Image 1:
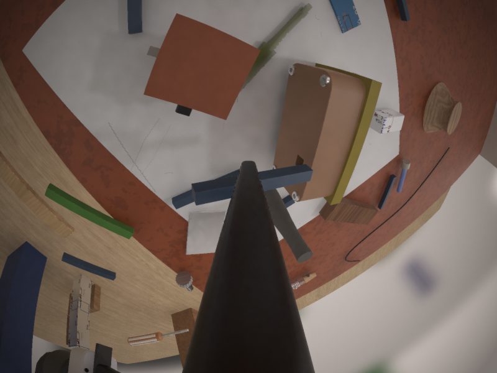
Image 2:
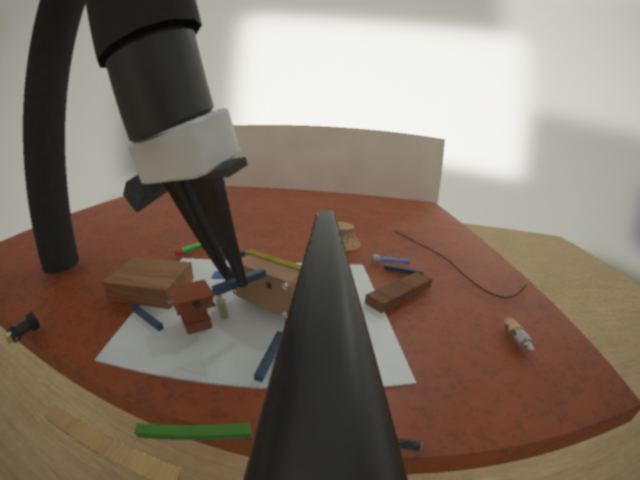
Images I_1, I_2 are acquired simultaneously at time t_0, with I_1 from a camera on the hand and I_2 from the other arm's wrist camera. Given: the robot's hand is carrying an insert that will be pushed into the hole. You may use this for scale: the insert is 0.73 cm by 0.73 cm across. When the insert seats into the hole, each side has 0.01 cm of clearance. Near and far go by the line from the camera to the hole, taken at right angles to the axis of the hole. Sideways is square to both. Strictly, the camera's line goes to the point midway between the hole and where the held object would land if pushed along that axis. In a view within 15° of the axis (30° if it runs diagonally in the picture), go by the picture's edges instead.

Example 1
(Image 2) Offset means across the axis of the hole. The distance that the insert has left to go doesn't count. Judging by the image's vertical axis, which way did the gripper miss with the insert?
Up

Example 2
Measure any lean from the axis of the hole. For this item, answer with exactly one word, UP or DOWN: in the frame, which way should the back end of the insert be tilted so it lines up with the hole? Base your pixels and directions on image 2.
DOWN

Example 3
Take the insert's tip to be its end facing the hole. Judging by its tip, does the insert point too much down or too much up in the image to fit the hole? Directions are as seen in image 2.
down

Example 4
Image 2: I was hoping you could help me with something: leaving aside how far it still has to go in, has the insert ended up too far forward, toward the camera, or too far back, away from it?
forward

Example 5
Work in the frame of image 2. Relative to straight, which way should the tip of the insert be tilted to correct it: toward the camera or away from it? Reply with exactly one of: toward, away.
toward

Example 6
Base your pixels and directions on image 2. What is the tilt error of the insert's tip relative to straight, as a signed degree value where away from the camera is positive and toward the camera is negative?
+4°
